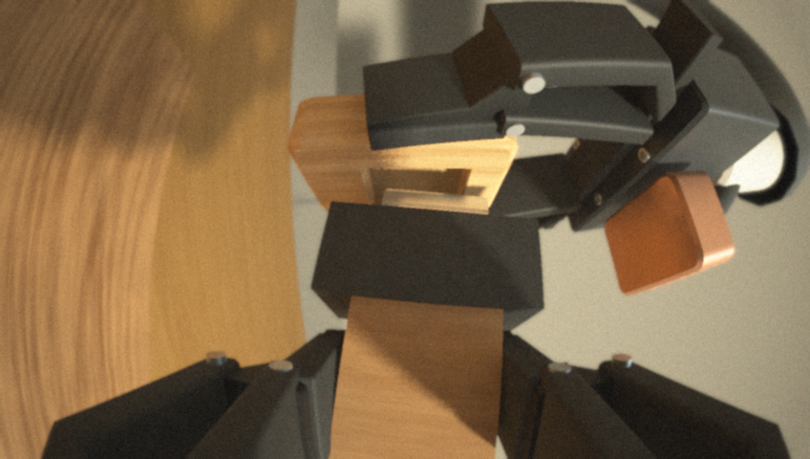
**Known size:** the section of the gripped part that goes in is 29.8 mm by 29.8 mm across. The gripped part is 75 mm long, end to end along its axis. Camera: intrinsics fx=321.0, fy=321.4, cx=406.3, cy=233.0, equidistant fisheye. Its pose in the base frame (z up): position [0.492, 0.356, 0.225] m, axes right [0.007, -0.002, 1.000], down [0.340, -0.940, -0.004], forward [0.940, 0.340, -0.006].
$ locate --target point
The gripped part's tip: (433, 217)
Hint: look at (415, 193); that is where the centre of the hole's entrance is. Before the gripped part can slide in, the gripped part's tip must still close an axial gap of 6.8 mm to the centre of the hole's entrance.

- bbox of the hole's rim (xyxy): [361, 168, 470, 212]

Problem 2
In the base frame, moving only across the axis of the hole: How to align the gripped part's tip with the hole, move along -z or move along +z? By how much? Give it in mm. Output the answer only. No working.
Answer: 6 mm -z

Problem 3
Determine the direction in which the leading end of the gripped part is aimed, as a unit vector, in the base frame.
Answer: [0.13, 0.99, 0.11]
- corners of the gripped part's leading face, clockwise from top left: (387, 188), (484, 197), (469, 240), (392, 234)
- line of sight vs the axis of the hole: 63°

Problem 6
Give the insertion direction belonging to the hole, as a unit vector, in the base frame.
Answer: [0.00, 1.00, 0.02]

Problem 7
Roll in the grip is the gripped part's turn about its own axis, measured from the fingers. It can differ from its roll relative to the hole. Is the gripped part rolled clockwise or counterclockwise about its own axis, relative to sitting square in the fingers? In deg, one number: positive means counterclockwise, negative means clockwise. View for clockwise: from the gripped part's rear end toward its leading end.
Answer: 0

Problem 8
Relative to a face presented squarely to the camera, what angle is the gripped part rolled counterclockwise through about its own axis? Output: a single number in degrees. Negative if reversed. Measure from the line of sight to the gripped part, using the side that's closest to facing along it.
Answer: -1
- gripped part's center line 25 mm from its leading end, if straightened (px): (434, 294)
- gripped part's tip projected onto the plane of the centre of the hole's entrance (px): (433, 198)

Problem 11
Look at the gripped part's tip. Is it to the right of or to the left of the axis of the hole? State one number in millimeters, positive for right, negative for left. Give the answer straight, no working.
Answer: +6

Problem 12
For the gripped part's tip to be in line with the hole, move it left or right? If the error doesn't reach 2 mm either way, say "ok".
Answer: left

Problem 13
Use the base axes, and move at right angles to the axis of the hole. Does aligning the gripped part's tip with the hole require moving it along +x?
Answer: no
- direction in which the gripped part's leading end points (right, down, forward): [0.11, -0.88, 0.46]

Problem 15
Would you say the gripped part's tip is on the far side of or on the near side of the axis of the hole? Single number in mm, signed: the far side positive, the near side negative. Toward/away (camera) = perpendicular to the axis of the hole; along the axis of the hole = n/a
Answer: +4
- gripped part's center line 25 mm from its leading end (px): (427, 291)

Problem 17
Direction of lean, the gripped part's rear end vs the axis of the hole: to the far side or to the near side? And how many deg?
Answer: 8° to the near side

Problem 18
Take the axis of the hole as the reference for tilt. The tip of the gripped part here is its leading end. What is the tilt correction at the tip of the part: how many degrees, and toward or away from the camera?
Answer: 8° toward the camera

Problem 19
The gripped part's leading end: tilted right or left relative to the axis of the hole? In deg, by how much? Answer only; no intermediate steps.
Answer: 5° right

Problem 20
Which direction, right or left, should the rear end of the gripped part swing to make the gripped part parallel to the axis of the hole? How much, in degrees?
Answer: 5° right
